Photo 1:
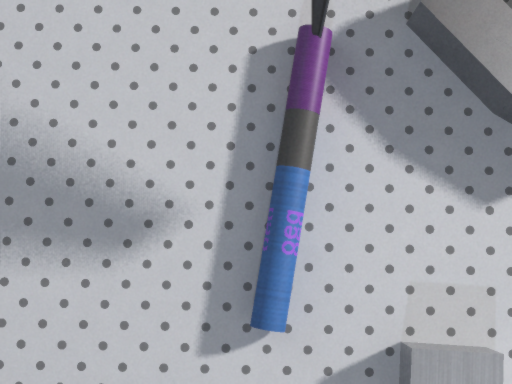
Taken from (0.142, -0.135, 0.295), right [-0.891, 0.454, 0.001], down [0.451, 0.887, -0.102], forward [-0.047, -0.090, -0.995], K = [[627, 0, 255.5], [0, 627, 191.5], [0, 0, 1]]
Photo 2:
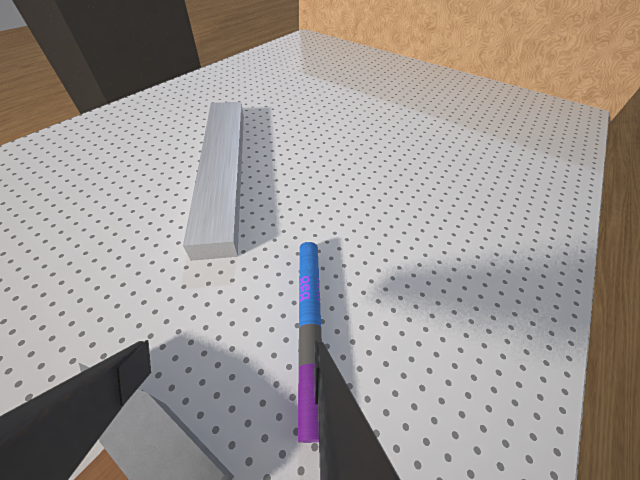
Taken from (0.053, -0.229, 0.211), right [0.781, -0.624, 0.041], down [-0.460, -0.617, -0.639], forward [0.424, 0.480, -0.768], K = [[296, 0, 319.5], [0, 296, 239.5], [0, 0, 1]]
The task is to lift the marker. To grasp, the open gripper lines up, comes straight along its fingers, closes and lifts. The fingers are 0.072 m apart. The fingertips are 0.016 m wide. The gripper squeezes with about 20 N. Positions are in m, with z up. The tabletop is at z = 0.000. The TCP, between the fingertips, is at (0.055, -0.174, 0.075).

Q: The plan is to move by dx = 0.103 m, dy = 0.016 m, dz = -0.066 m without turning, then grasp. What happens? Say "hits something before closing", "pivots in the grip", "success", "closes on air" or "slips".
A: hits something before closing

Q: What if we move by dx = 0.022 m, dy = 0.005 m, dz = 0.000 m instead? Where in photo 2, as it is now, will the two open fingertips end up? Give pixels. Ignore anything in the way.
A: (192, 319) and (343, 320)

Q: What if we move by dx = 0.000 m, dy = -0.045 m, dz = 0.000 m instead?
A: (193, 454) and (388, 452)

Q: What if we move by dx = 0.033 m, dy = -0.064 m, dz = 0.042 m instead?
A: (293, 419) and (551, 417)
